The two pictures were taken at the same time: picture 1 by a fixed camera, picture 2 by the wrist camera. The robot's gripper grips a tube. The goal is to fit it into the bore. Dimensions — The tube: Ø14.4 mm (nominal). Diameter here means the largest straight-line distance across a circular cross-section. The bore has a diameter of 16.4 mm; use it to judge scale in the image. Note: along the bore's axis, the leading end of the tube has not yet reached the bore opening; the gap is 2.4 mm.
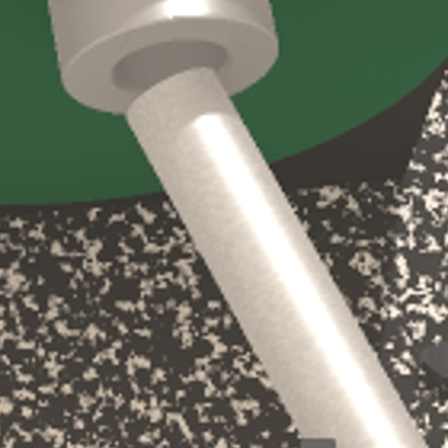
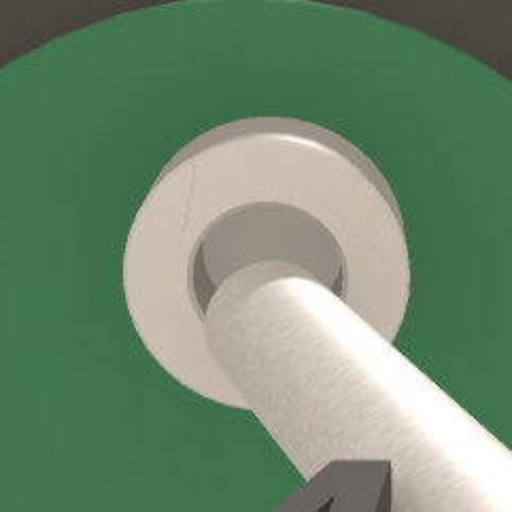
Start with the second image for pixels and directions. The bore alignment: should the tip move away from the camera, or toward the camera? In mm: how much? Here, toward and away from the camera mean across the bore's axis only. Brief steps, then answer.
The second image: tip at [269, 323], bore at [267, 279]
The first image: tip at [170, 95], bore at [170, 67]
Let g be the gap along the axis, d the offset away from the second image's camera, and s the offset to the right in the second image
s ≈ 0.9 mm
In the second image it looks 4.8 mm out along the axis: 0.28 g + 0.96 d - 0.01 s = 4.8
In the first image it looks 4.0 mm out along the axis: 0.91 g + 0.39 d + 0.16 s = 4.0
Solving: g = 2.4 mm, d = 4.3 mm
Answer: 4.3 mm toward
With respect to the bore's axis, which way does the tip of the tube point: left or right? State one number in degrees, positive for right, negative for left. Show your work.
Tip at [269, 323]
50 mm back along its center line: [432, 498]
If it were straight, that would be at [240, 511]
The difference has a component of 188.6 px right
At about 12.4 px/mm, that's 188.6 / 12.4 = 15.2 mm
Its back end leans asin(15.2 / 50) = 18° that way, so its tip points left
Answer: -18
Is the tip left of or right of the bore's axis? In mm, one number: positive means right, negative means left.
+0.9
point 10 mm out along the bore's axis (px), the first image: [183, 130]
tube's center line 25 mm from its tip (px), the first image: [253, 243]
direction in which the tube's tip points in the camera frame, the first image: [-0.39, -0.78, 0.49]
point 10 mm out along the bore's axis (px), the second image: [263, 305]
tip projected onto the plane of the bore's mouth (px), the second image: [270, 317]
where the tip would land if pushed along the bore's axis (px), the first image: [167, 81]
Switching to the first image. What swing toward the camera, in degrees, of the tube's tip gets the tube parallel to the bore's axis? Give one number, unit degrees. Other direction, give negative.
-4
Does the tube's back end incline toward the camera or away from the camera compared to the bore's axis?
away
